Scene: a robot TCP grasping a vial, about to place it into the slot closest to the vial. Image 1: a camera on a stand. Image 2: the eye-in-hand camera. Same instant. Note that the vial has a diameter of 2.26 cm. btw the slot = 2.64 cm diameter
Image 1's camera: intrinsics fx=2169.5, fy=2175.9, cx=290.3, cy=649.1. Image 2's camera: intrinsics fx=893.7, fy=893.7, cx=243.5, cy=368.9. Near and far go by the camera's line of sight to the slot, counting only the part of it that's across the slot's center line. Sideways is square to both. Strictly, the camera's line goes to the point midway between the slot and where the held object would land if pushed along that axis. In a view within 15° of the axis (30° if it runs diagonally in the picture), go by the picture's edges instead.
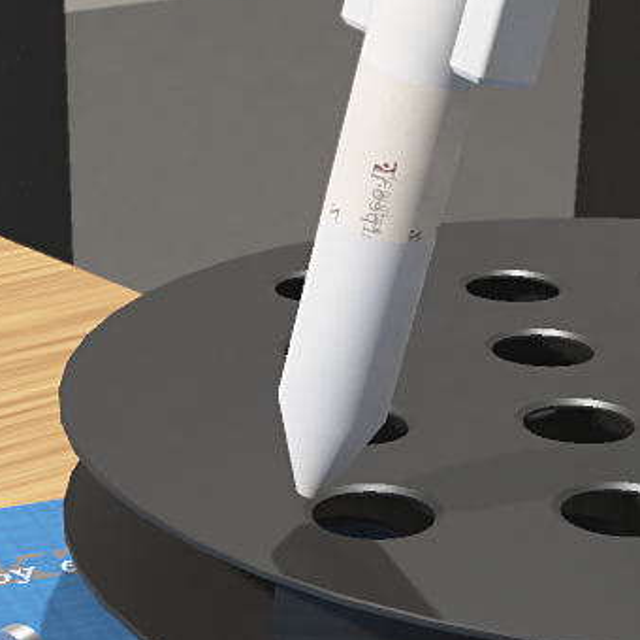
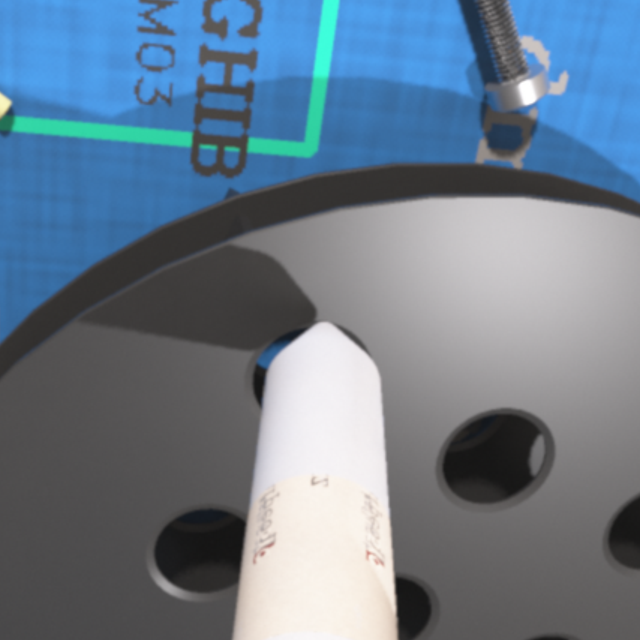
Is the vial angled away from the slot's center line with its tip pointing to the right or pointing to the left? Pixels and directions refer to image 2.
right

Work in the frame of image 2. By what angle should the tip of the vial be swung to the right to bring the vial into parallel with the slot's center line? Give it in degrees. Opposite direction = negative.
-13

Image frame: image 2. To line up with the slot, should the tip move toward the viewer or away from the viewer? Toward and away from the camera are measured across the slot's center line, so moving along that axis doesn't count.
away

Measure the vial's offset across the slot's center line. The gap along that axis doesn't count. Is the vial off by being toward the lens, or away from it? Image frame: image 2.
Toward the lens, 13.2 mm.

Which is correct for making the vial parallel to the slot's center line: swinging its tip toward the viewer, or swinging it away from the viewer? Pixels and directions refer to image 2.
away

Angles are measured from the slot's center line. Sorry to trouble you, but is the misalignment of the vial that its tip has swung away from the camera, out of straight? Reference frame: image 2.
No
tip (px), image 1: (309, 491)
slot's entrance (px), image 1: (373, 510)
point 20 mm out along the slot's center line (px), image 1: (376, 421)
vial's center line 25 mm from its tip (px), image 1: (337, 384)
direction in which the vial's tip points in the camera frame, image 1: [-0.22, 0.83, 0.52]
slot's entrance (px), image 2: (309, 381)
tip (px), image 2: (324, 333)
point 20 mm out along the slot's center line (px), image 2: (325, 423)
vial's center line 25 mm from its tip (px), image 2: (322, 399)
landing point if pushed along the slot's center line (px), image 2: (318, 321)
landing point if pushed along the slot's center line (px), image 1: (309, 521)

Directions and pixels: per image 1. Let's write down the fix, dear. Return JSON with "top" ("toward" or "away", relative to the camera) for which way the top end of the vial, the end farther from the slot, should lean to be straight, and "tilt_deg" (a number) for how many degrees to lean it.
{"top": "away", "tilt_deg": 5}
